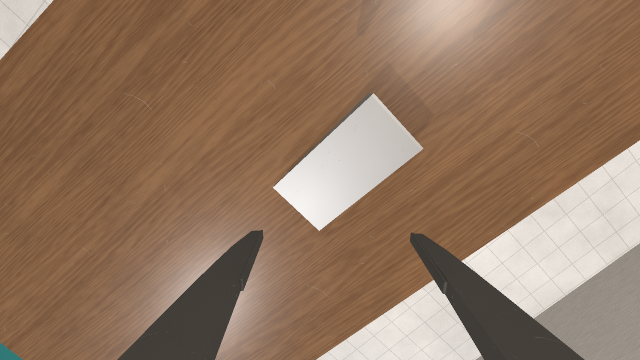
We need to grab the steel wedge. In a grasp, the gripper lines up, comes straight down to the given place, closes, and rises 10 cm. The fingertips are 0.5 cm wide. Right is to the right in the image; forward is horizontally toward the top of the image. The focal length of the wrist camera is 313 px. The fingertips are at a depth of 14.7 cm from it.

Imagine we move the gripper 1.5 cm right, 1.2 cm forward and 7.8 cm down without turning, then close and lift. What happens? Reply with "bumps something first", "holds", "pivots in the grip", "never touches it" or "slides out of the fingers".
never touches it
